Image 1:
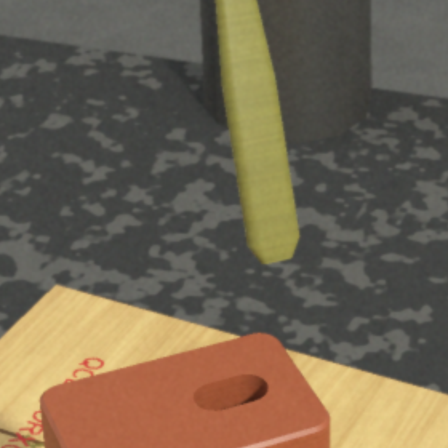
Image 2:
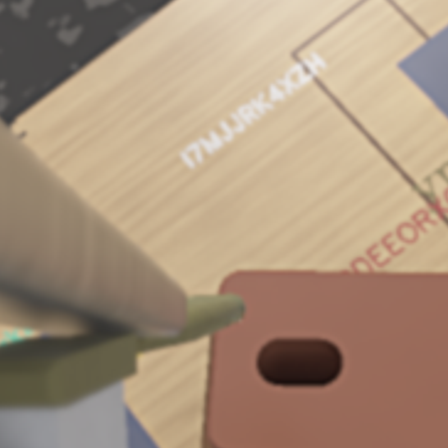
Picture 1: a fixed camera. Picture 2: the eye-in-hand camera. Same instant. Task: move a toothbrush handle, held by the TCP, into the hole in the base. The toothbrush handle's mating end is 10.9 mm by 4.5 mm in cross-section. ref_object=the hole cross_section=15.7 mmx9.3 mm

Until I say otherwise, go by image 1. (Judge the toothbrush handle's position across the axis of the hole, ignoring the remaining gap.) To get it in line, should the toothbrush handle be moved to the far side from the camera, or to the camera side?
To the camera side, 4.8 mm.
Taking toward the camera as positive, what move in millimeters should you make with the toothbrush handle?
4.8 mm
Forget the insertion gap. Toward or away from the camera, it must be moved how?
Toward the camera
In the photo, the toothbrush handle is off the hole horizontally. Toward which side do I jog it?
The left side
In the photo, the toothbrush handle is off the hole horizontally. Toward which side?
The right side
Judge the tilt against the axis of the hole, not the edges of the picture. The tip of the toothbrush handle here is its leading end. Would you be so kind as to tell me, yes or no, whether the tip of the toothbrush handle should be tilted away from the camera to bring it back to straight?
Yes
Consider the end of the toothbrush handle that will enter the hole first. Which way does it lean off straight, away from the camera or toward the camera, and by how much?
Toward the camera, 24°
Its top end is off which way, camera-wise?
Away from the camera.
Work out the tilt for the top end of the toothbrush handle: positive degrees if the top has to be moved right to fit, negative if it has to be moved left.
+7°
